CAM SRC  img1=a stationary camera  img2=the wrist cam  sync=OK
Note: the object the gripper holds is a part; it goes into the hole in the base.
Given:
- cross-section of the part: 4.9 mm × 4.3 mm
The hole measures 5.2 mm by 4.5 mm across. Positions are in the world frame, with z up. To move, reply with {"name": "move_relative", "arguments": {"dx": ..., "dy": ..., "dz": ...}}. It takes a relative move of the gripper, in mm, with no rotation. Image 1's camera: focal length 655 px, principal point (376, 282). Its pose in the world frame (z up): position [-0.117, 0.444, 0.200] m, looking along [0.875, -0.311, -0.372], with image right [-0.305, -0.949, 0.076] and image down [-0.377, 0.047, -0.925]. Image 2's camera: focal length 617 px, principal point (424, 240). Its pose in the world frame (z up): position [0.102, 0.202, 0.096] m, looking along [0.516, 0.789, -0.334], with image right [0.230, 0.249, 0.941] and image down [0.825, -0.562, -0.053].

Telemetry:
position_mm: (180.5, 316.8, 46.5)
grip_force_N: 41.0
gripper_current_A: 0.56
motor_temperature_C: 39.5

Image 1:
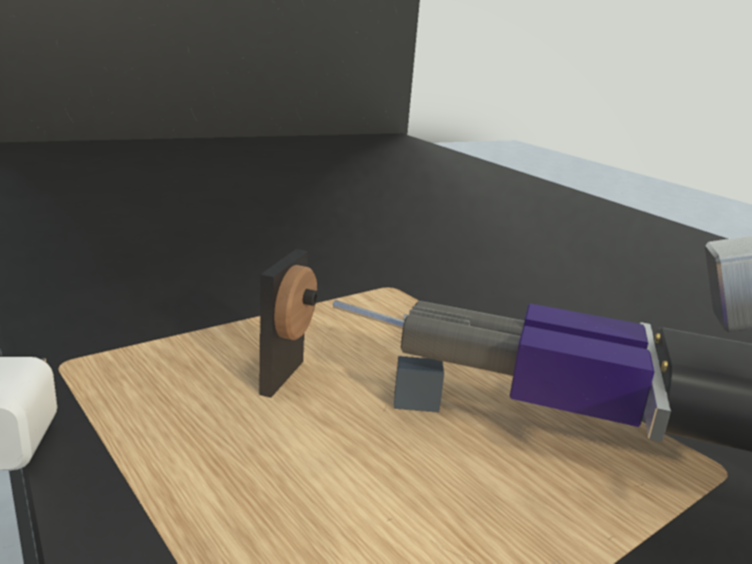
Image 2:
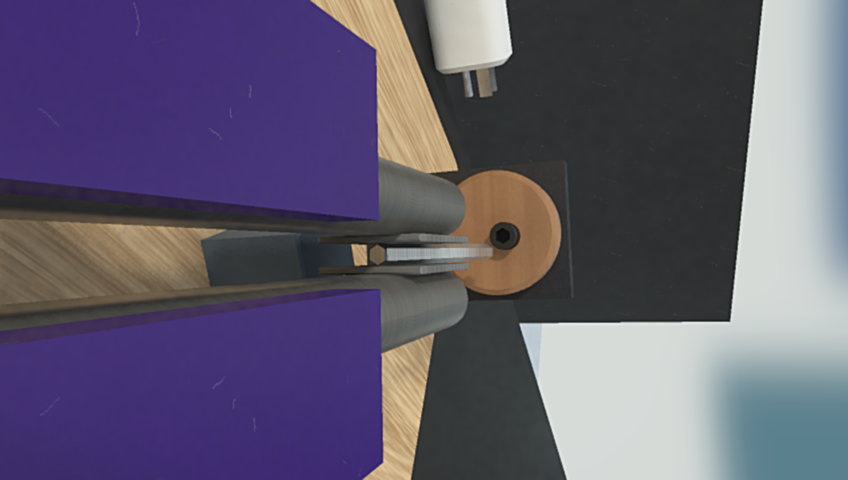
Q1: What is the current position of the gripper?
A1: (180.5, 316.8, 46.5)
